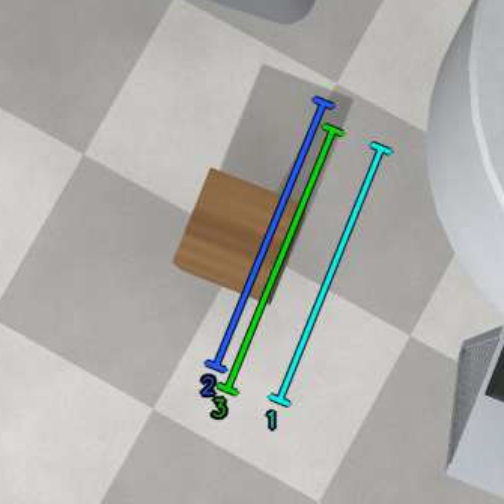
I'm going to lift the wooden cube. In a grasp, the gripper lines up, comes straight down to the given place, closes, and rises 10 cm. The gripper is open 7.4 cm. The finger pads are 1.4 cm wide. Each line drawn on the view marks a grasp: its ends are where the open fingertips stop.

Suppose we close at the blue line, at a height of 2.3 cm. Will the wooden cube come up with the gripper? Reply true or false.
true
